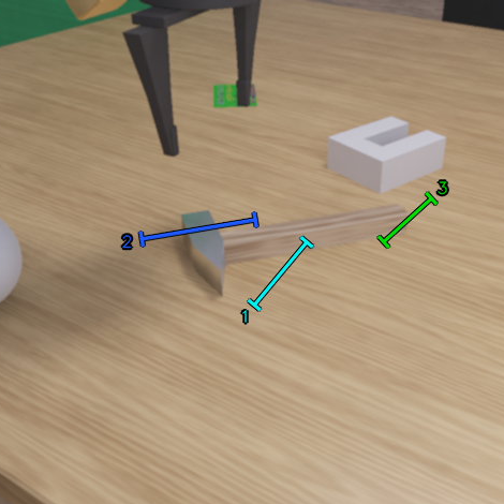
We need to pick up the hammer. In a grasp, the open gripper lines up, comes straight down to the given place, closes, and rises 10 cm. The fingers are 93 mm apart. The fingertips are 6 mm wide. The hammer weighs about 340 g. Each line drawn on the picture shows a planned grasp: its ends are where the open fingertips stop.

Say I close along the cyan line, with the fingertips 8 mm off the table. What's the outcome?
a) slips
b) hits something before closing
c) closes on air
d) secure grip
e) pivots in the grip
b
